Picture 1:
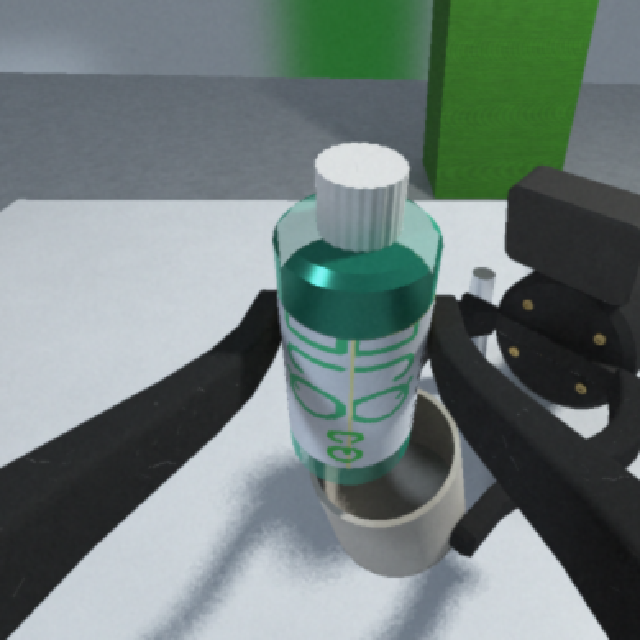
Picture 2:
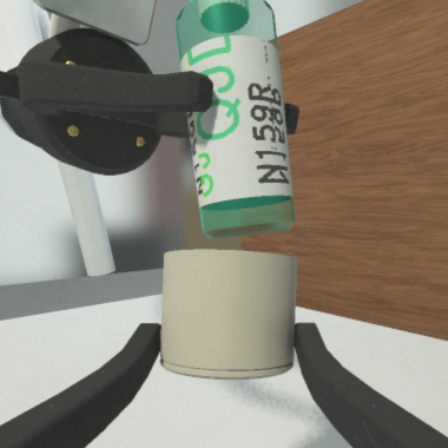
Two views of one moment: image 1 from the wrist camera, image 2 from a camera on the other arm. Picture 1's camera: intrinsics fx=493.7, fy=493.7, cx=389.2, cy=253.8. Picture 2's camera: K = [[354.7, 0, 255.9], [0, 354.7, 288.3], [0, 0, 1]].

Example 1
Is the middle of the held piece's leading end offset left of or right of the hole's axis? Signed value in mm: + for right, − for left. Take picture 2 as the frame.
5.5
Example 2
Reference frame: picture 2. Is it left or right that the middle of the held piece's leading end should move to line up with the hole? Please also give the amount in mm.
5.5 mm left
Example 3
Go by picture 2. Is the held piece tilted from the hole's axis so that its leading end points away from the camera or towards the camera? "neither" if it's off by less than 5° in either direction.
Away
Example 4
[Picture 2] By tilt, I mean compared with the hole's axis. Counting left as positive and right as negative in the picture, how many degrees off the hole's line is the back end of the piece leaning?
9°
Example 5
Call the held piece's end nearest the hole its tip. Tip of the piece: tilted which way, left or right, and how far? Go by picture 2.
9° to the right
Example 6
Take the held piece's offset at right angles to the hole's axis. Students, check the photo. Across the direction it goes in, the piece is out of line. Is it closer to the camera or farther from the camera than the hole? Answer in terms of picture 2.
Farther
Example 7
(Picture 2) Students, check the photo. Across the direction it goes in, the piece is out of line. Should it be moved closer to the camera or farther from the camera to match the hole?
Closer
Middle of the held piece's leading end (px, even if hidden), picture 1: (350, 430)
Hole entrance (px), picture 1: (383, 446)
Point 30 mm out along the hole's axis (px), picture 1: (365, 377)
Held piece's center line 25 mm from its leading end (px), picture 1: (353, 369)
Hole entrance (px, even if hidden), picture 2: (231, 258)
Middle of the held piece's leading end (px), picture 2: (249, 233)
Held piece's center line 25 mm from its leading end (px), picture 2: (240, 154)
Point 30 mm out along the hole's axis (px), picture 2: (235, 162)
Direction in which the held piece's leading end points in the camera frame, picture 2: [0.11, 0.99, 0.13]
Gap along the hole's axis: 8.6 mm
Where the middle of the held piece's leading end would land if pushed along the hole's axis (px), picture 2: (248, 260)
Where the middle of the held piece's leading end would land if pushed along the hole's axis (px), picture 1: (356, 448)
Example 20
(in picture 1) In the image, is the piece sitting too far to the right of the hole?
No
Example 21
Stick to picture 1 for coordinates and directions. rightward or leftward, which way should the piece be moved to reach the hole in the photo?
rightward
